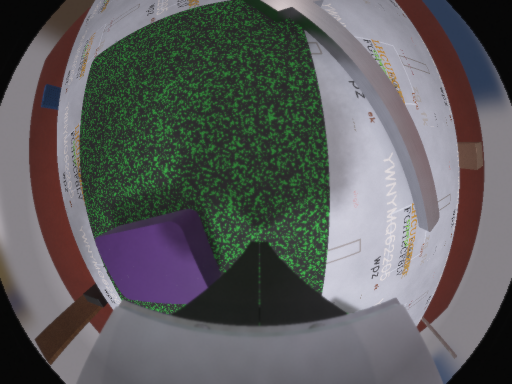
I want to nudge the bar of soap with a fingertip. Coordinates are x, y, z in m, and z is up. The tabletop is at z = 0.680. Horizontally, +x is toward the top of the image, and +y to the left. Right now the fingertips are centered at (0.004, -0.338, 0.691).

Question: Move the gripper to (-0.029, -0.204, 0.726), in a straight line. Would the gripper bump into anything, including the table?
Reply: Yes

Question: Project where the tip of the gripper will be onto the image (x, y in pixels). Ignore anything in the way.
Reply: (90, 280)
